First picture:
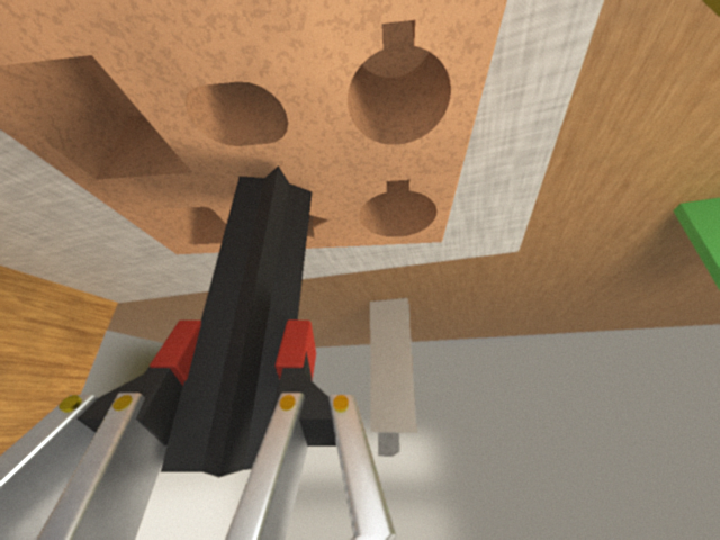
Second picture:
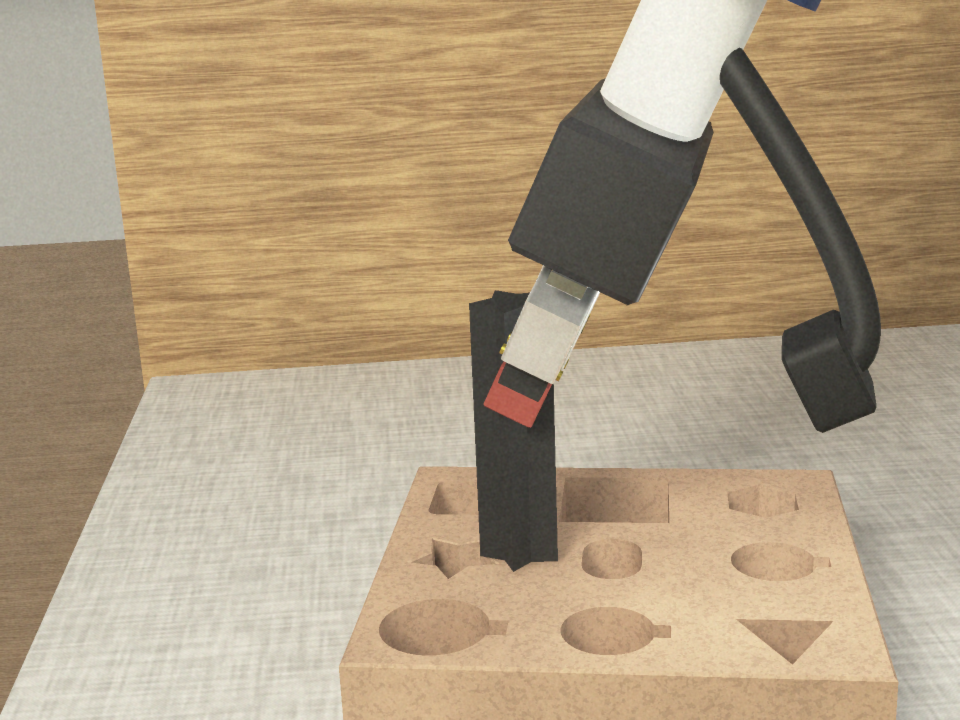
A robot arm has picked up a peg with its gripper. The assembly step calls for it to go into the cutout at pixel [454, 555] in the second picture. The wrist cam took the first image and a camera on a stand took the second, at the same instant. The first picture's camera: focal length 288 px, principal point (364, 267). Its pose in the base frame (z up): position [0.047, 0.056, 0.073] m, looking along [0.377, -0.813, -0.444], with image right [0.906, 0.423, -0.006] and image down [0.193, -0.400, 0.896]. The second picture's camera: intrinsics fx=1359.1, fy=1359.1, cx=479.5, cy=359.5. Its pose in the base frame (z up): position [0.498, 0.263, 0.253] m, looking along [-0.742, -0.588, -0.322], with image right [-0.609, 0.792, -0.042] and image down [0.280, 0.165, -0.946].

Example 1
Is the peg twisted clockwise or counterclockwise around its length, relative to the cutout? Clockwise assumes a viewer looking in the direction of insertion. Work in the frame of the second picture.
clockwise

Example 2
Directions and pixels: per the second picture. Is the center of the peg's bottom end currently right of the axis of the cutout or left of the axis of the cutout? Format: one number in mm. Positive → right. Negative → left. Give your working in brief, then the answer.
Tip at (521, 552), cutout at (454, 555)
Gap along the axis ≈ 2.1 mm
Pushed straight in, it lands at (521, 557)
Its miss has a component of 66.4 px right
Scale that way ≈ 2.2 px/mm
Offset = 66.4 / 2.2 = 30.2 mm
=> 30.2

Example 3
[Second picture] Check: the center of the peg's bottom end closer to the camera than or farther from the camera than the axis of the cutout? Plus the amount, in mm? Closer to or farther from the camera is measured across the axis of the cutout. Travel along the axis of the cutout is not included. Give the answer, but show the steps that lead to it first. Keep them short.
The second picture: tip at (521, 552), cutout at (454, 555)
The first picture: tip at (276, 191), cutout at (294, 222)
Let g be the gap along the axis, d the offset away from the second picture's camera, and s the offset to the right in the second picture
s ≈ 30.1 mm
In the second picture it looks -0.4 mm out along the axis: 0.89 g + 0.45 d - 0.01 s = -0.4
In the first picture it looks -11.3 mm across the axis (right is positive): -0.87 d - 0.5 s = -11.3
Solving: g = 2.1 mm, d = -4.3 mm
=> closer, 4.3 mm
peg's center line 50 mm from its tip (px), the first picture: (260, 279)
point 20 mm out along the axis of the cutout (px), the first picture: (291, 250)
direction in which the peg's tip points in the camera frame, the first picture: [0.01, -0.90, 0.45]
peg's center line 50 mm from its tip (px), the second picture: (517, 450)
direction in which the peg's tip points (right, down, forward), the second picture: [0.04, 0.95, 0.32]
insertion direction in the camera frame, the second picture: [0.04, 0.95, 0.32]
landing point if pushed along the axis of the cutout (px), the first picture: (277, 188)

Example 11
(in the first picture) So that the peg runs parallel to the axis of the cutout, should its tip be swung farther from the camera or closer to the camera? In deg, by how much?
0°
